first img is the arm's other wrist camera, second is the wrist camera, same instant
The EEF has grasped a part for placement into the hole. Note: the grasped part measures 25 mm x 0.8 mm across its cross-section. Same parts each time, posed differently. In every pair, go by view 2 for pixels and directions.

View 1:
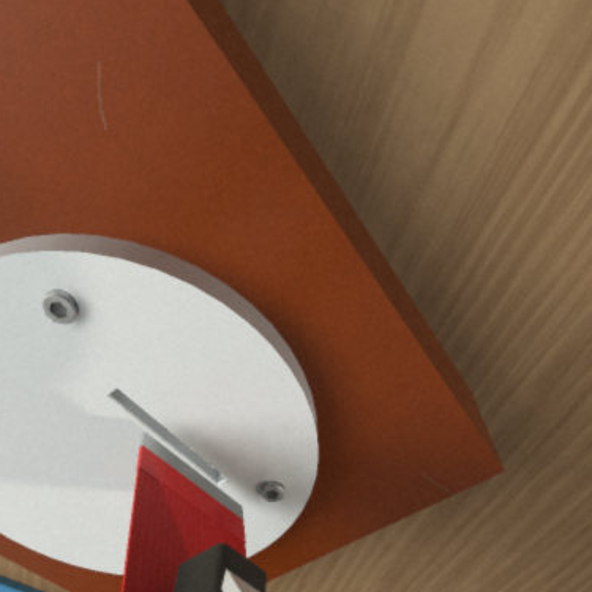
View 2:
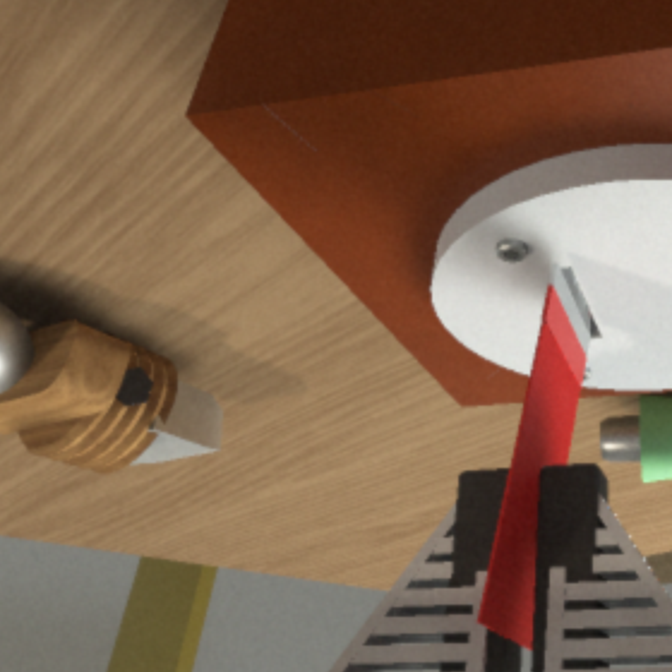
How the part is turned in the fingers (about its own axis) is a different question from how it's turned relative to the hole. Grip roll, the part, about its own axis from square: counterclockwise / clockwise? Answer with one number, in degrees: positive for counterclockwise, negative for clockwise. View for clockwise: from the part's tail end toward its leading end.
0
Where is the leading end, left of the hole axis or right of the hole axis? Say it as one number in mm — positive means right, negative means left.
-1.4
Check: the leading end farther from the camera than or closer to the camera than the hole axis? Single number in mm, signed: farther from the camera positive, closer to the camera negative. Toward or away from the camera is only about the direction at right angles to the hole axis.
-6.5
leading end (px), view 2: x=573, y=302

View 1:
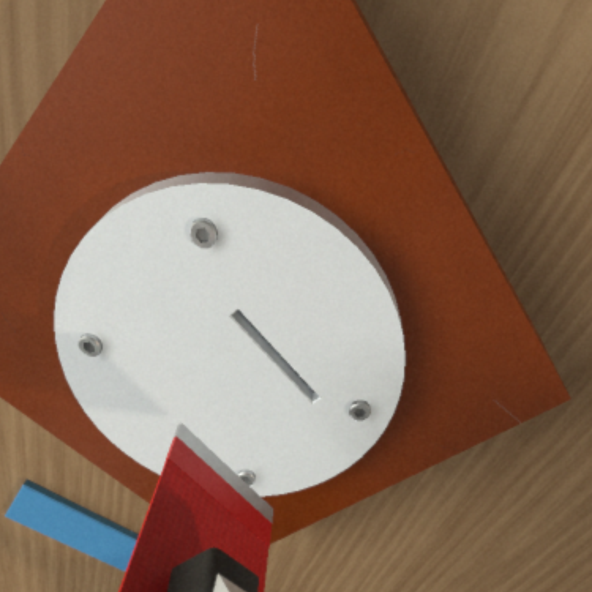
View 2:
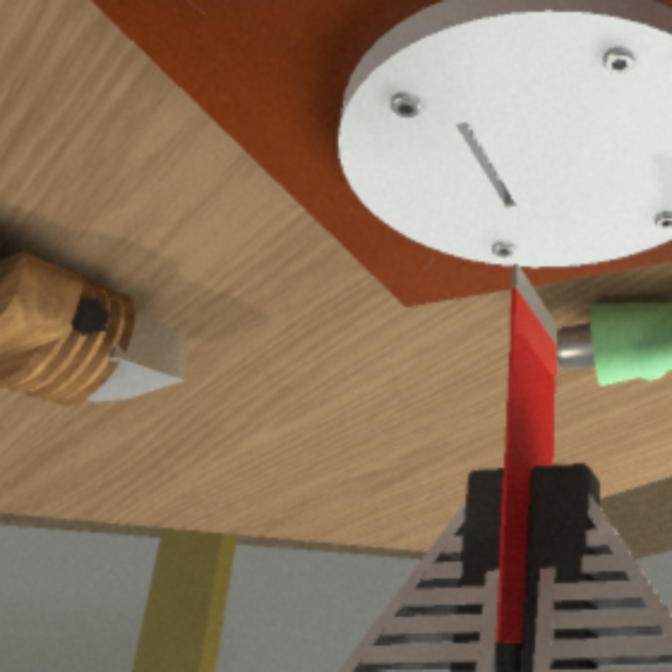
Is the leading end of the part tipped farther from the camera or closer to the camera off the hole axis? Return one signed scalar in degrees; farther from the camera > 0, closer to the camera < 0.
-3
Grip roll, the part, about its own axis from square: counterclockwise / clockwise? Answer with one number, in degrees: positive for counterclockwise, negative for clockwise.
0
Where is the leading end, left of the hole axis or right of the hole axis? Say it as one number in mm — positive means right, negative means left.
8.3
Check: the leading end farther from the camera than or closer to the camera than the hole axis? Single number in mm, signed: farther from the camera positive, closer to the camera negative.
-2.9
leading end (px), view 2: x=536, y=297

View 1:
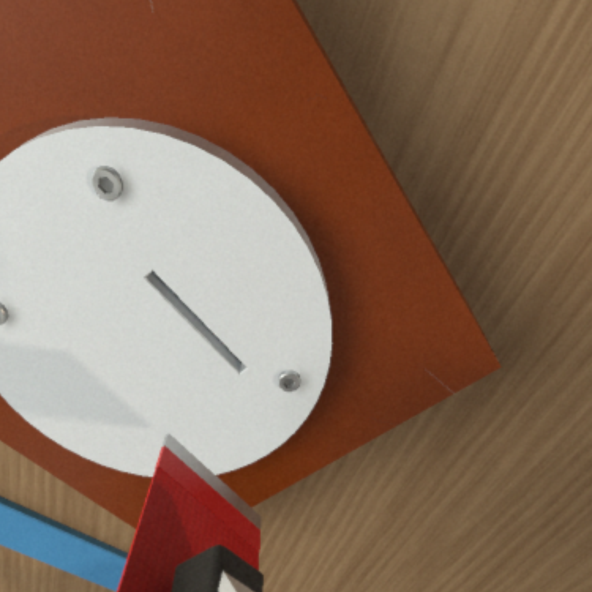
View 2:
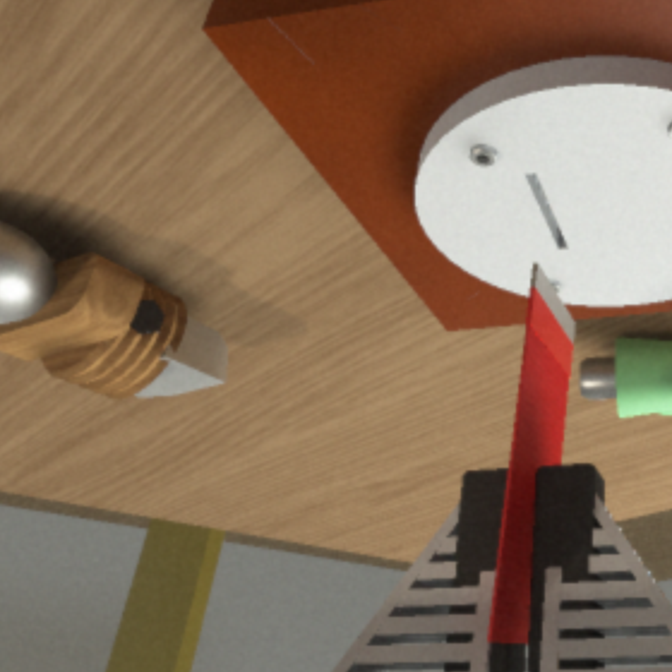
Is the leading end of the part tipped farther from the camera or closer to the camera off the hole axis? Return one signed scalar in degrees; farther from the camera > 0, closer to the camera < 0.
-6
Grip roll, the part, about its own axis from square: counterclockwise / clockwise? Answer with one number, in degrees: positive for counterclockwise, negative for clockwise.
0
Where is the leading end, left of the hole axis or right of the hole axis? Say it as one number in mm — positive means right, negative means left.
2.1
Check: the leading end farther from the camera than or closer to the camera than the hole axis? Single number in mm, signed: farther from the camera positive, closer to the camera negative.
-16.5
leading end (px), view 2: x=556, y=295

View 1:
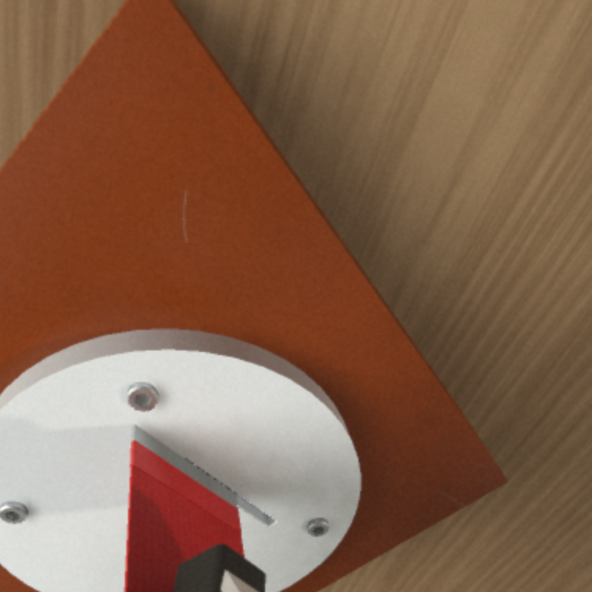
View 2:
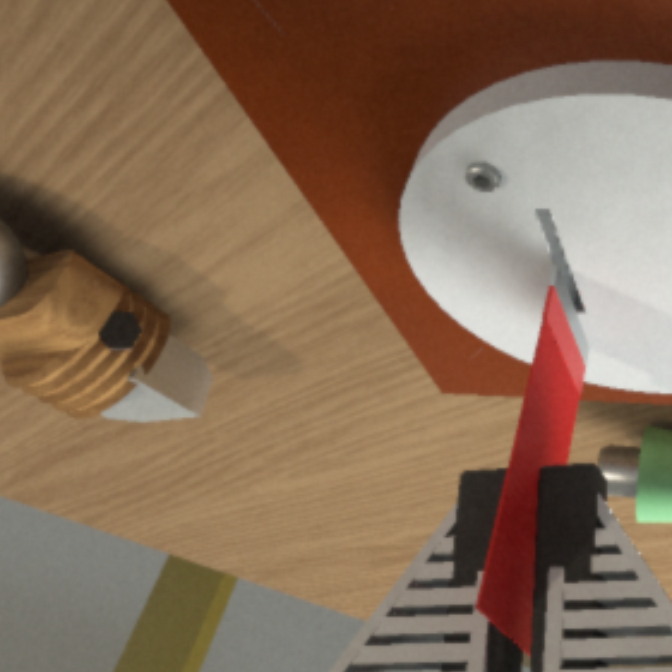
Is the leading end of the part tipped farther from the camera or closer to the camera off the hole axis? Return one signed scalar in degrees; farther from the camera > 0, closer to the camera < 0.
0
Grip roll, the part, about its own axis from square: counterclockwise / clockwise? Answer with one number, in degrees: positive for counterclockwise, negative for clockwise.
0
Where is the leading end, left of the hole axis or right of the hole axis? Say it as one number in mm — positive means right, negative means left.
3.4
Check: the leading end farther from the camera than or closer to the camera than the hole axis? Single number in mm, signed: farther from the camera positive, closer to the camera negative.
11.7
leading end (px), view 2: x=573, y=309
